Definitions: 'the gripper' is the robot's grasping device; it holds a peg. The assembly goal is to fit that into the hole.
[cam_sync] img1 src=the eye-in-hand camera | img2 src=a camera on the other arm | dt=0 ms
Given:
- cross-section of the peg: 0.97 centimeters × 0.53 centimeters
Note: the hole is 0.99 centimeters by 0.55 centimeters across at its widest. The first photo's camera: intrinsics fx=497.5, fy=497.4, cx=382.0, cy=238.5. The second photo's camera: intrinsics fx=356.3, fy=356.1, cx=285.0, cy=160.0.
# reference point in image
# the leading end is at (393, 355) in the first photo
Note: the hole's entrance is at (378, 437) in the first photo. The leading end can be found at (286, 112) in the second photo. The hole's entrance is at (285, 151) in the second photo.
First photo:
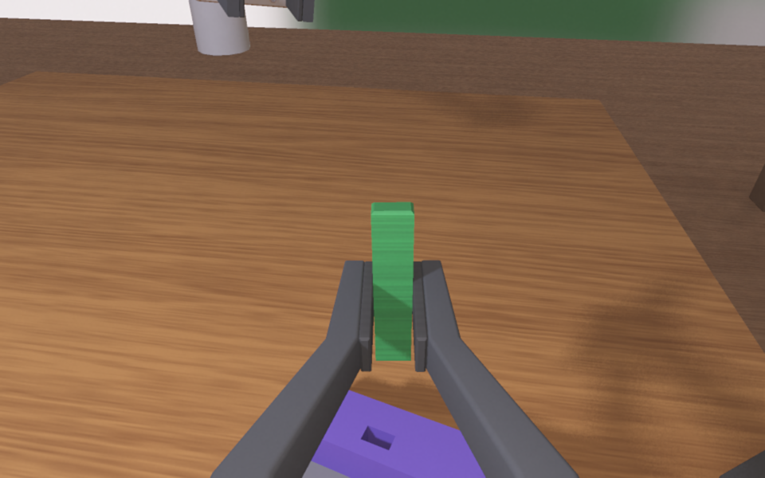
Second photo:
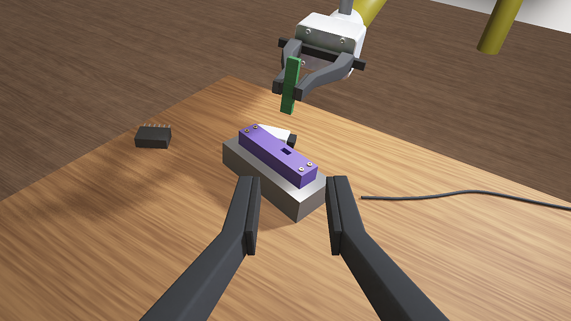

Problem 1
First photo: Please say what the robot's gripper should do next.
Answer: Turn the peg 23° clockwise, as seen from its top. Shift the peg 4 mm left and 1 mm farther from the camera. Then push it straight in.
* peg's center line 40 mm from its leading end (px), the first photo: (392, 234)
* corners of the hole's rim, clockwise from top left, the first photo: (367, 425), (395, 436), (388, 450), (360, 439)
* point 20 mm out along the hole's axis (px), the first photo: (378, 397)
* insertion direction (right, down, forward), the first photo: [-0.01, 0.83, 0.56]
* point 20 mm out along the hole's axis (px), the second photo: (288, 132)
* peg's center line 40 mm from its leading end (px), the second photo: (292, 67)
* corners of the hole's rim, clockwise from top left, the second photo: (279, 149), (284, 147), (292, 152), (287, 155)
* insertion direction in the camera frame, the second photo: [-0.10, 0.77, 0.63]
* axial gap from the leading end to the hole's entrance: 39 mm
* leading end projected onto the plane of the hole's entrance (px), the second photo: (281, 149)
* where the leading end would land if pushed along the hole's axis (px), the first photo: (391, 439)
